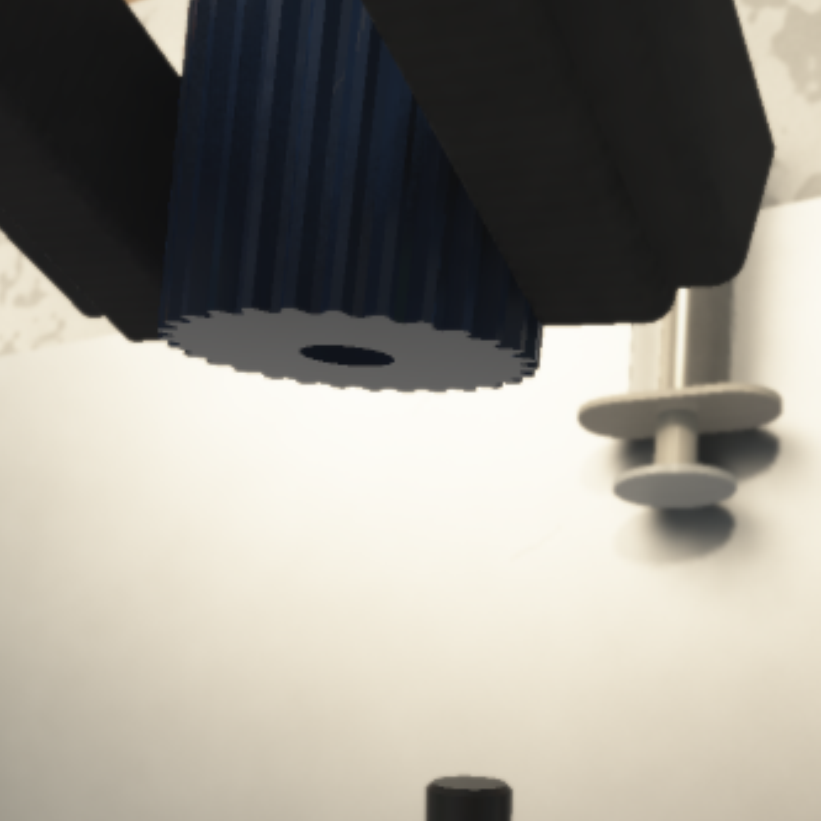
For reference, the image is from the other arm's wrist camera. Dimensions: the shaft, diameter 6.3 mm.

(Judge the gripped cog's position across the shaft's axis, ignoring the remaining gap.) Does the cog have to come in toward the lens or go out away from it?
in
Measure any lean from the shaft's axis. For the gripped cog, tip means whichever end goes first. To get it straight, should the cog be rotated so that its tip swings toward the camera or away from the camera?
Away from the camera
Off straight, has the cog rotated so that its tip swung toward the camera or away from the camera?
Toward the camera
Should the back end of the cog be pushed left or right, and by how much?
Left, 5°
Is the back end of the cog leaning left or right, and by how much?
Right, 5°
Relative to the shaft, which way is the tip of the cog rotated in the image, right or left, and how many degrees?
Left, 5 degrees
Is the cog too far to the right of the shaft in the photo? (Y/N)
N
